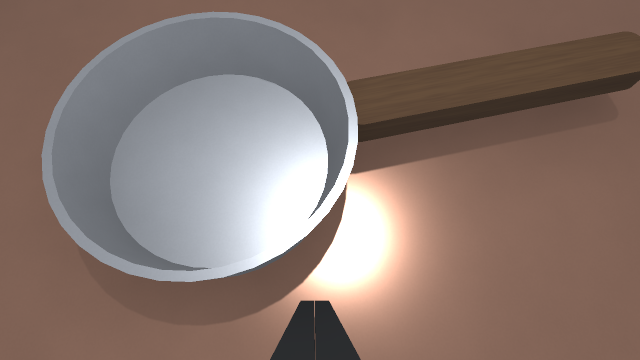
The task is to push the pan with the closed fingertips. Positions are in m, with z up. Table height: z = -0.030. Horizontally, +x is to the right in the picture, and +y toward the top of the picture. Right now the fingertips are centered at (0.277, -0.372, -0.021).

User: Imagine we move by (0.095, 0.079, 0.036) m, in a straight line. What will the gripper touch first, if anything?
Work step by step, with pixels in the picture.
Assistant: Path of the gripper's tip: (314, 315) to (571, 81)
Height above the table: 0.009 m to 0.045 m
Nothing is in the way.
Answer: Nothing
